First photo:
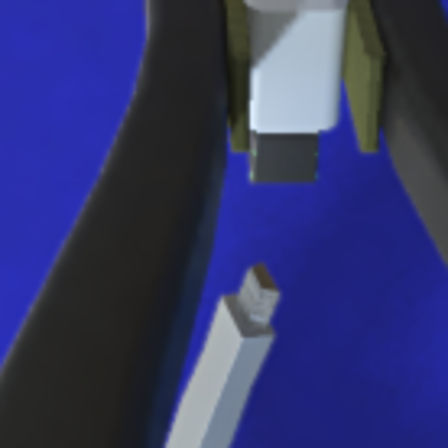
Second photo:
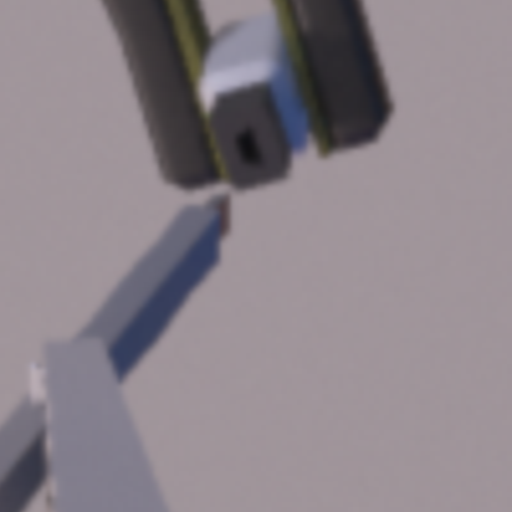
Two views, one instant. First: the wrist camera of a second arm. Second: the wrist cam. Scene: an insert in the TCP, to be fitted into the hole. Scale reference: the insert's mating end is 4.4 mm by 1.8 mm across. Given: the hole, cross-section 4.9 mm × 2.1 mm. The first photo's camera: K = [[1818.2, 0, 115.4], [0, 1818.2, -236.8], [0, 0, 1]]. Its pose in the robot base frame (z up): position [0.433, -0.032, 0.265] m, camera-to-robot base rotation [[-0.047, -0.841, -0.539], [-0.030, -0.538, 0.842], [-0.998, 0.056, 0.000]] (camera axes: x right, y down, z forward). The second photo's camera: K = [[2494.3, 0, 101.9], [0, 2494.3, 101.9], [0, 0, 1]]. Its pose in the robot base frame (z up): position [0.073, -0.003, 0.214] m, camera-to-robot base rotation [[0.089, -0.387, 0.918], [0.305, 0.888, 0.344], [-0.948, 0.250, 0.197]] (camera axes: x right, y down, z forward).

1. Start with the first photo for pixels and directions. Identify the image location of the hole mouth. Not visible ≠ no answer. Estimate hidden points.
[280, 149]
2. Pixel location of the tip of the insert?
[263, 277]
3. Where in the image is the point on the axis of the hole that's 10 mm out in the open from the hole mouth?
[275, 223]
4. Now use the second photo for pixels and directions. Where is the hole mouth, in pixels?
[248, 148]
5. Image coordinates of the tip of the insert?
[221, 209]
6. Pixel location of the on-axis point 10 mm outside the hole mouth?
[240, 190]
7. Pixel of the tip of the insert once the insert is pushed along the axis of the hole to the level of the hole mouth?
[235, 140]
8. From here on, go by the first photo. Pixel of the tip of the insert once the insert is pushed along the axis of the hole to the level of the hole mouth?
[270, 158]
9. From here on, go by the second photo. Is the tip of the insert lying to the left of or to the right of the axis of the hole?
left
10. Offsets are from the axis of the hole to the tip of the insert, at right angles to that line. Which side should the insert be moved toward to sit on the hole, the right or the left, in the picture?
right
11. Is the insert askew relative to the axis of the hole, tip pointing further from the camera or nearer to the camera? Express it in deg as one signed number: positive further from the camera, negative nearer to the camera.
-3
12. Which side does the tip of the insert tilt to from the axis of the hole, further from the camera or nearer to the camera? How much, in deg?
3° nearer
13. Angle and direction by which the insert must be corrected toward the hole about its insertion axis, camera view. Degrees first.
19° counterclockwise
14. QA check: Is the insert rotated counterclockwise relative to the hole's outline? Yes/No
No
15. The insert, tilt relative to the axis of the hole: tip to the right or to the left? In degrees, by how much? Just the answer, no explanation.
15° right
